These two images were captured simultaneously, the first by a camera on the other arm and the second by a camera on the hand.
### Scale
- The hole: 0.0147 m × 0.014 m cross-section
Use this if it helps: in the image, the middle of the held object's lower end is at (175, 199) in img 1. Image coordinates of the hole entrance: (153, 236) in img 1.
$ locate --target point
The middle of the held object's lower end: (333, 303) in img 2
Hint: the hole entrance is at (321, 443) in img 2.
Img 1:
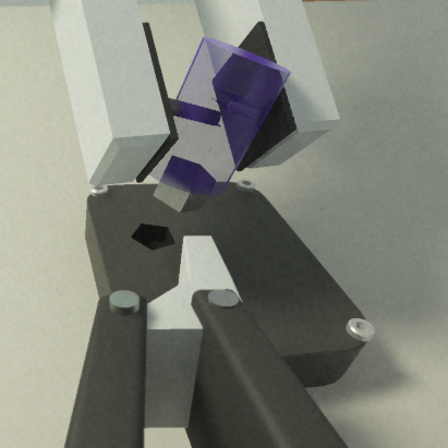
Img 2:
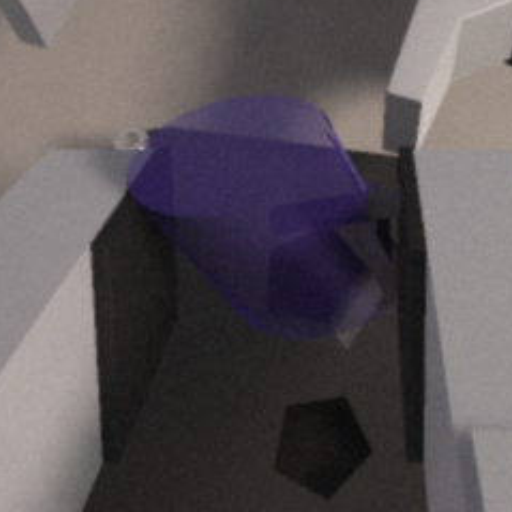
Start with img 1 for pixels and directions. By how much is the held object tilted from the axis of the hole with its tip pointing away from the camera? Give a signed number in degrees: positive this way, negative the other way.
-7

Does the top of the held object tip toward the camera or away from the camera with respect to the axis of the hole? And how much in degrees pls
7° away

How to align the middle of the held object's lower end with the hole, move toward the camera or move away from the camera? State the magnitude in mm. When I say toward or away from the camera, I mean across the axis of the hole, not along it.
11.4 mm away

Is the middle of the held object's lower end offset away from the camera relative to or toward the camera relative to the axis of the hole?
toward

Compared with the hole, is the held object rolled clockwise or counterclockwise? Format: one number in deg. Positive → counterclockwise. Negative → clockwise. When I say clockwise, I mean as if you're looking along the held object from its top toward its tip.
+9

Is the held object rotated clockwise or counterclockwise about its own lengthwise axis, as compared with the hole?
counterclockwise
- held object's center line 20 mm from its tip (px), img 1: (209, 131)
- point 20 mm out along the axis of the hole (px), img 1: (163, 181)
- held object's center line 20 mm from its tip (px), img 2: (284, 233)
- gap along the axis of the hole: 21.6 mm
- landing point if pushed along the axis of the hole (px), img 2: (337, 362)
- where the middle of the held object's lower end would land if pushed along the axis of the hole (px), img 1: (162, 259)

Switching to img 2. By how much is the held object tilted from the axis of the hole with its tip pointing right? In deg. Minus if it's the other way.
+16

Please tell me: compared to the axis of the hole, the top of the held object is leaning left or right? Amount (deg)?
16° left

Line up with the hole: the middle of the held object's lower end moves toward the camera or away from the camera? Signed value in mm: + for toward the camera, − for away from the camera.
+11.7
